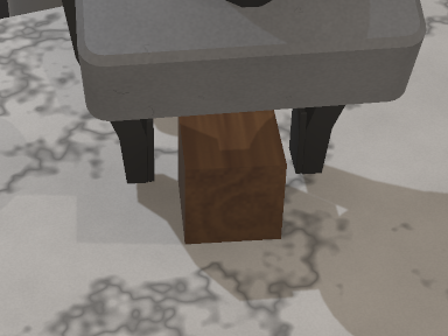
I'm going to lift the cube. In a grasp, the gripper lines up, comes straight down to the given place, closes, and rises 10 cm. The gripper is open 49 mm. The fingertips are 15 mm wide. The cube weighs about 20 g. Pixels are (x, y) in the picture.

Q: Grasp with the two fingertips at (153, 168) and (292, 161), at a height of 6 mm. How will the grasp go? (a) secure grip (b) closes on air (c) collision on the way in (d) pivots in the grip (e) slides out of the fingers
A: a
